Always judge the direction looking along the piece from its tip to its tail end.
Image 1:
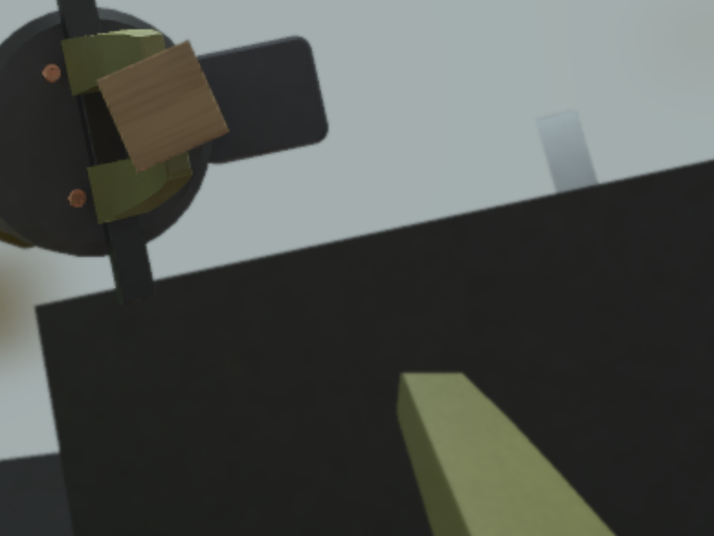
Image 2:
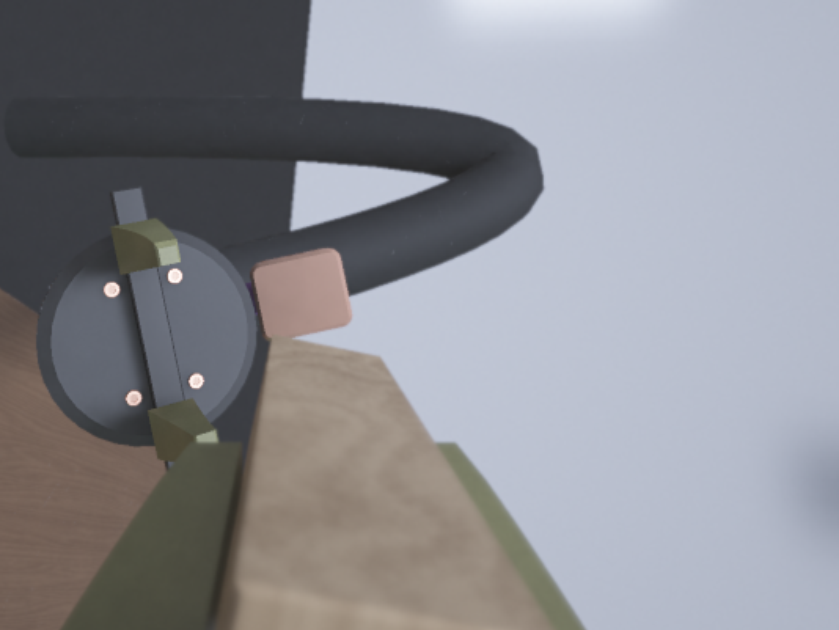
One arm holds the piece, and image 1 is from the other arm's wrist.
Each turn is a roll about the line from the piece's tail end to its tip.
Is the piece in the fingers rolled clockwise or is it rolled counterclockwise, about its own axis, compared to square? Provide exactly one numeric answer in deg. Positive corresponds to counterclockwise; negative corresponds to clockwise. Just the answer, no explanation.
+12
